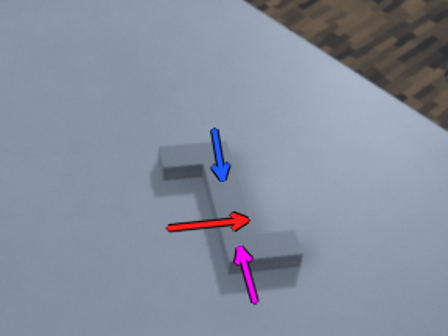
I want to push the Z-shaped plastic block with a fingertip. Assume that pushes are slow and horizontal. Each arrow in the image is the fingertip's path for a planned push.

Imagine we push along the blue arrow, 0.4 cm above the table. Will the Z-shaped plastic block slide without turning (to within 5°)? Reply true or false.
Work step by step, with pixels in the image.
The push goes from (214, 130) to (222, 178).
In the image, it goes mostly down.
The center of mass is at (227, 204).
The push's line passes through the center of mass.
Pushing down, through the center of mass, slides it with almost no turn.
Answer: true
